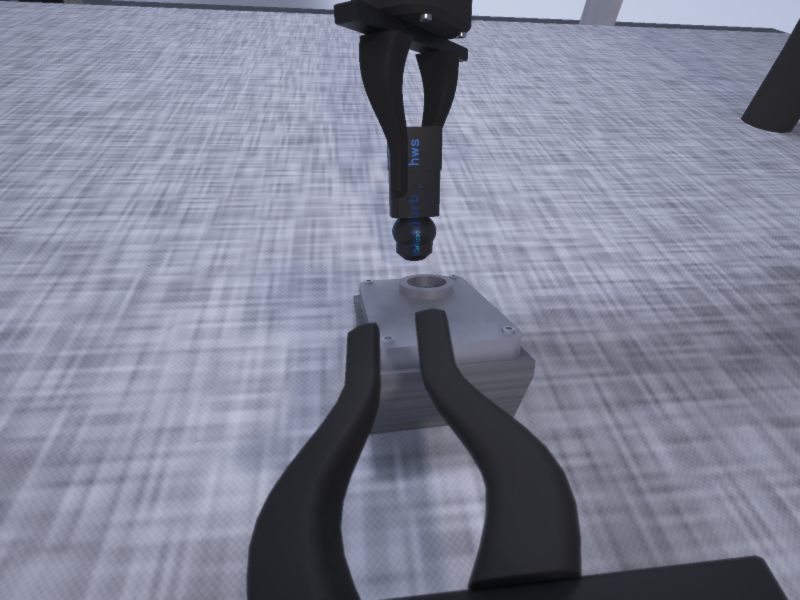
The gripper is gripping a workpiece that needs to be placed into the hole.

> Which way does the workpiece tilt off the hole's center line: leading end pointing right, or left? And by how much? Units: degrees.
0 degrees

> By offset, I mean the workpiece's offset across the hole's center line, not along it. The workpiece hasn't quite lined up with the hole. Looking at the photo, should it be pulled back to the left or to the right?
It should be pulled back to the right.

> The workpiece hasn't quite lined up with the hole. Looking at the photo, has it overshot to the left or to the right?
It has overshot to the left.

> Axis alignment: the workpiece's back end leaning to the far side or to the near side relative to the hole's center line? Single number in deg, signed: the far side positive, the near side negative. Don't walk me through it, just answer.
-1

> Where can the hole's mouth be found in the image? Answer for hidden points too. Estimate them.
(426,281)

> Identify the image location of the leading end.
(414,258)

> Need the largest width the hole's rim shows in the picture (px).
40 px

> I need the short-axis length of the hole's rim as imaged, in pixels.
12 px

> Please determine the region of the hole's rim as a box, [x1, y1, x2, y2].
[406, 275, 446, 287]

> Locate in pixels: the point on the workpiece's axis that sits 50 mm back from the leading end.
(414,154)

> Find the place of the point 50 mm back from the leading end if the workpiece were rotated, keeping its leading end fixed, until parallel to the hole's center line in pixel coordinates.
(414,154)

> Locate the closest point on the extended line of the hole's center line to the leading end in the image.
(426,257)

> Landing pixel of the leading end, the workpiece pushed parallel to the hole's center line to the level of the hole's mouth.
(414,282)
